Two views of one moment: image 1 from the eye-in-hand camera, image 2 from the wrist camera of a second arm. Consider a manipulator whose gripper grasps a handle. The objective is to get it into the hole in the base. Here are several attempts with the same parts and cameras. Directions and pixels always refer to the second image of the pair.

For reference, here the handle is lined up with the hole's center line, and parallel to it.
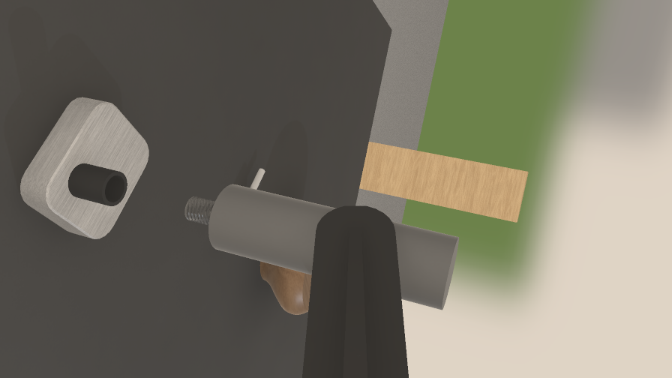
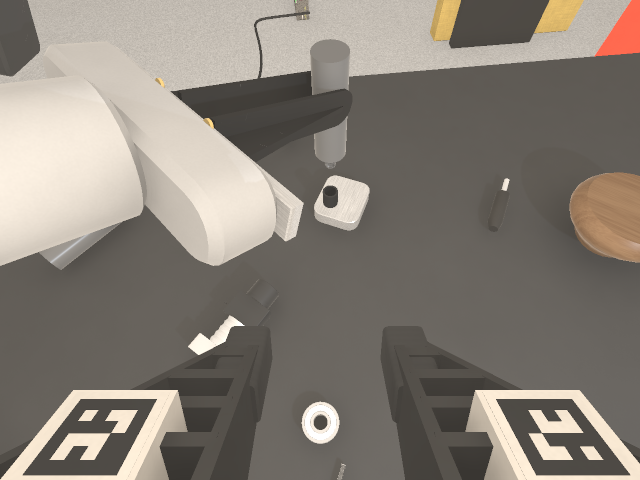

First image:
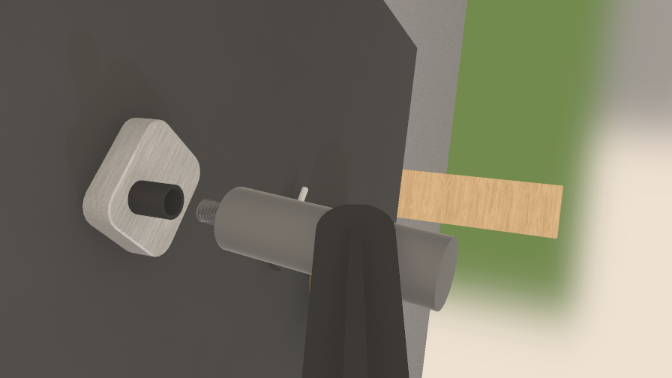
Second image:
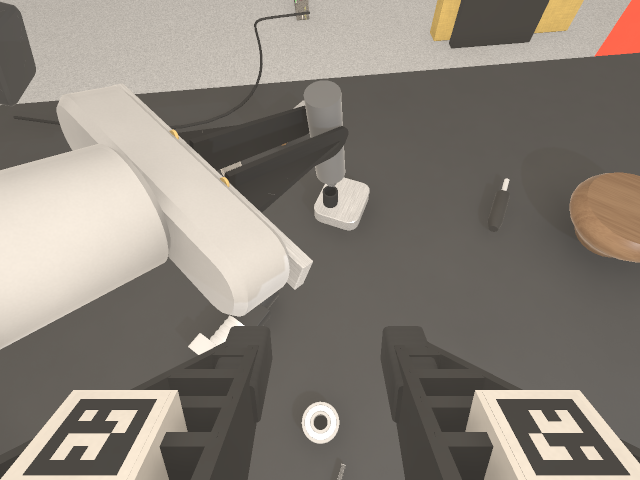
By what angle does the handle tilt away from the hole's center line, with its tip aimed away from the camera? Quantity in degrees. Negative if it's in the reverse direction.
5
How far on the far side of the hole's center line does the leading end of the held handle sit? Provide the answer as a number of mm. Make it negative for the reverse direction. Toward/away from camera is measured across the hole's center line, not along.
-1.1
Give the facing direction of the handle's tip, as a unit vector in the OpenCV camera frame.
[0.08, 0.42, 0.91]
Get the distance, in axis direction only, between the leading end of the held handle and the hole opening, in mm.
11.6 mm

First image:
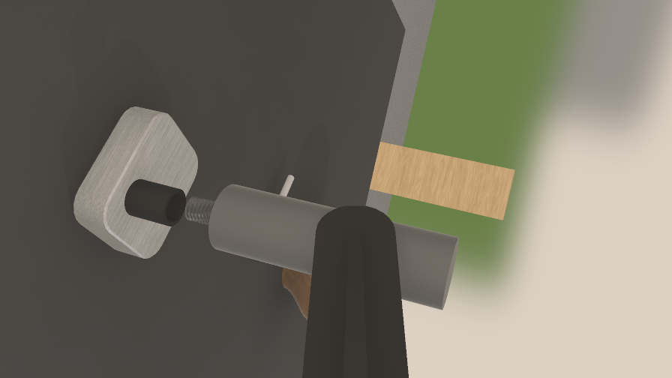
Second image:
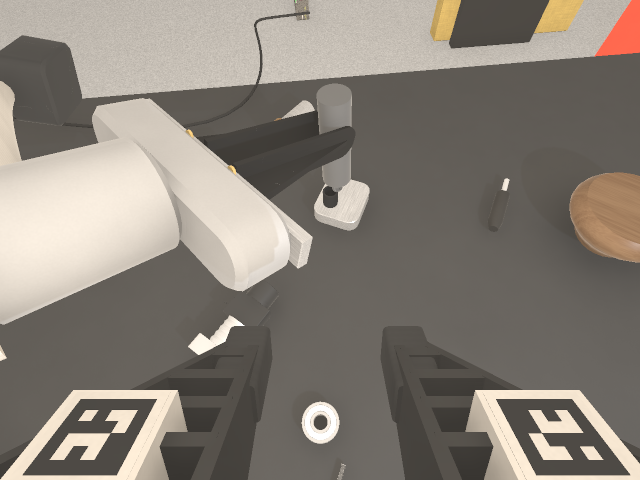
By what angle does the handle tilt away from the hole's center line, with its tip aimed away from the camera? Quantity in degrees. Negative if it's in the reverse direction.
-1
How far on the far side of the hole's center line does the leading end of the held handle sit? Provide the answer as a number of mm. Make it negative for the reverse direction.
1.0
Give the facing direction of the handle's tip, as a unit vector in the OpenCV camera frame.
[0.05, 0.51, 0.86]
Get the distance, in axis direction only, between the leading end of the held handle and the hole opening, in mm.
2.6 mm

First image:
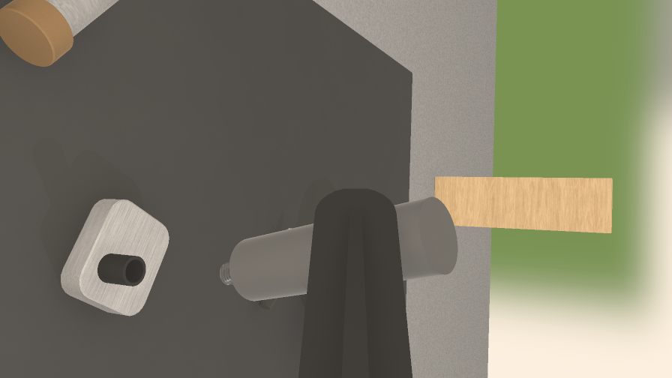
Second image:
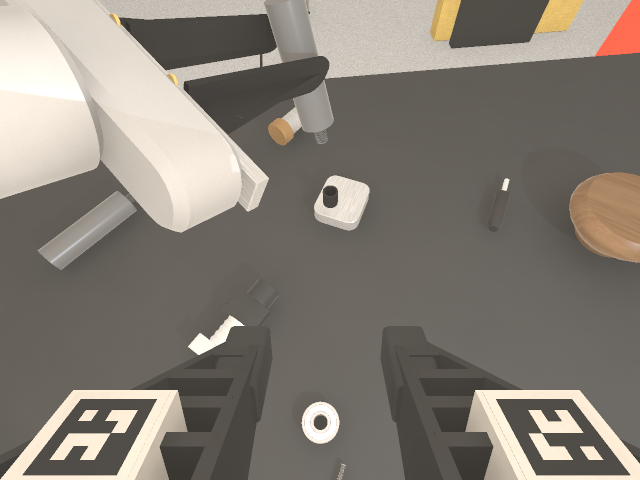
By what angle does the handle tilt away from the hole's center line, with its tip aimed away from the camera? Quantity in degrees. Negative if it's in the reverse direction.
-12
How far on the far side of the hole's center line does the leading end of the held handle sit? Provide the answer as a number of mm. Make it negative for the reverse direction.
3.2
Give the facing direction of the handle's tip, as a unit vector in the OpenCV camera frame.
[0.23, 0.65, 0.72]
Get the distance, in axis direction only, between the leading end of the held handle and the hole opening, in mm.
48.7 mm
